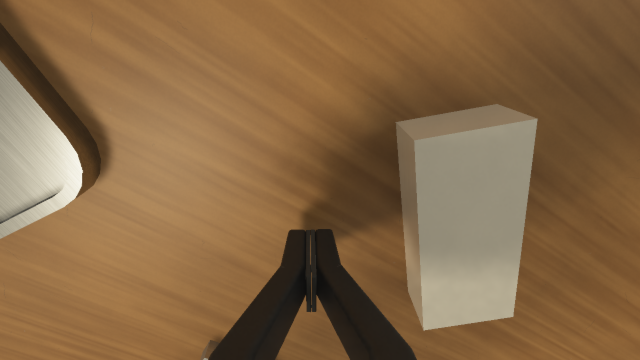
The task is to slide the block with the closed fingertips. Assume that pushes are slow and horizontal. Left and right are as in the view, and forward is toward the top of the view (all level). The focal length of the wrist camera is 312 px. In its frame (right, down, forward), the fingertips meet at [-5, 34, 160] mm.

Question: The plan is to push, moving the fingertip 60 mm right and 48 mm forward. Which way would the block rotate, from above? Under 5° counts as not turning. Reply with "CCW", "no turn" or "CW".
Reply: CW

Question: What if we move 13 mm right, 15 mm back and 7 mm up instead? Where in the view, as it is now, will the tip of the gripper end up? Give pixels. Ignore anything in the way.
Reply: [336, 276]
